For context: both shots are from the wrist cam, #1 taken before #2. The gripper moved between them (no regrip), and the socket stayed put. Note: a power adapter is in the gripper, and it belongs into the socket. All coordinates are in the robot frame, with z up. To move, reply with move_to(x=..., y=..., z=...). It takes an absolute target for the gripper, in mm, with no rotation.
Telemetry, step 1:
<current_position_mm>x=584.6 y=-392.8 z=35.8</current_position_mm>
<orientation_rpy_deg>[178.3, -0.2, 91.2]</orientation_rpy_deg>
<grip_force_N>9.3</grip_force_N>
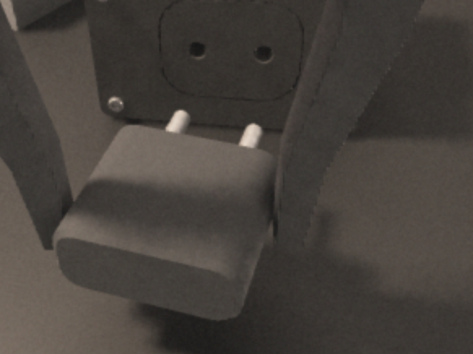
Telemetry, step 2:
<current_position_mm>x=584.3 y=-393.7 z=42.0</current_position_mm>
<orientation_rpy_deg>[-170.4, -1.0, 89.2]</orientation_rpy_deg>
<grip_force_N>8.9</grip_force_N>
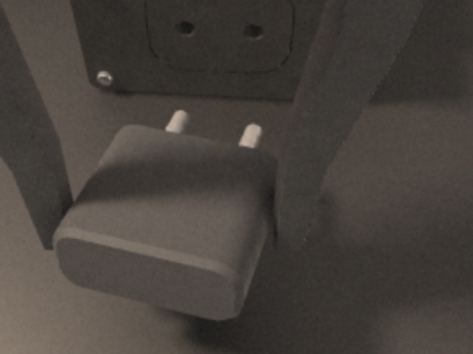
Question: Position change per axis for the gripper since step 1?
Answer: x=-0.3 y=-0.9 z=6.2
